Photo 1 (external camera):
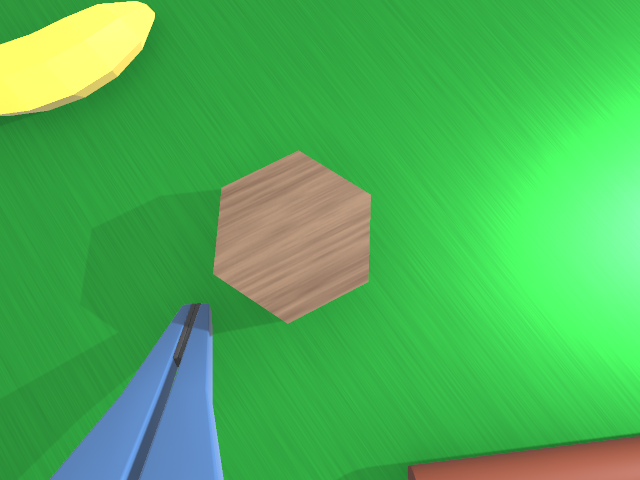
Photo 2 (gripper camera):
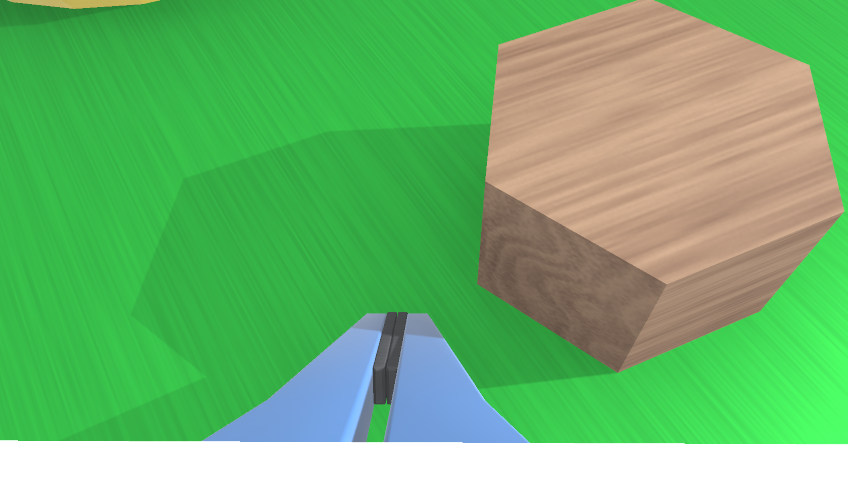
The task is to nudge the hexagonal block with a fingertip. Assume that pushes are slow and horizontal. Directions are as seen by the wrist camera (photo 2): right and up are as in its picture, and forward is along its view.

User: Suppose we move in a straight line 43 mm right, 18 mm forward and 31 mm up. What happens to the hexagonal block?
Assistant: It slides, and turns clockwise by about 20° (seen from above).
